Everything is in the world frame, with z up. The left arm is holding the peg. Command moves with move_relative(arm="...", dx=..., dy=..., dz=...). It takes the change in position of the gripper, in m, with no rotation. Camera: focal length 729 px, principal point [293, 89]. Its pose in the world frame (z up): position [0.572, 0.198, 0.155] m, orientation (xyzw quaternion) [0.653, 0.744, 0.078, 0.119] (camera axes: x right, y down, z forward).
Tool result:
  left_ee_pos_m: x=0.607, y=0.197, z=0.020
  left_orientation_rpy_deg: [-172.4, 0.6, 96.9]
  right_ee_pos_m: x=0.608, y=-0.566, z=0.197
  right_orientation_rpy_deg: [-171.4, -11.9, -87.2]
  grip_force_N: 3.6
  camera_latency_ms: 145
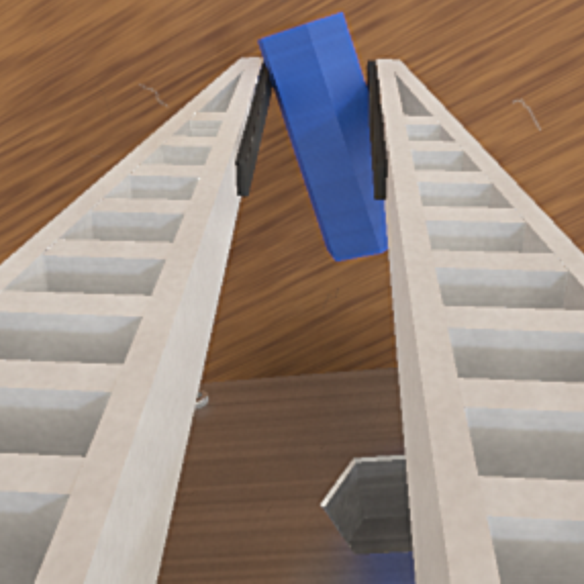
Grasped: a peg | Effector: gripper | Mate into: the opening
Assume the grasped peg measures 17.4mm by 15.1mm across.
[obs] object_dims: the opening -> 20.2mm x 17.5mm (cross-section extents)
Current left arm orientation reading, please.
[-172.4, 0.6, 96.9]
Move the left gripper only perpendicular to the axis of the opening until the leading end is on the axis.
move_relative(arm="left", dx=0.000, dy=-0.001, dz=0.030)
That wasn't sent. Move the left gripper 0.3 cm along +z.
move_relative(arm="left", dx=0.000, dy=0.000, dz=0.003)
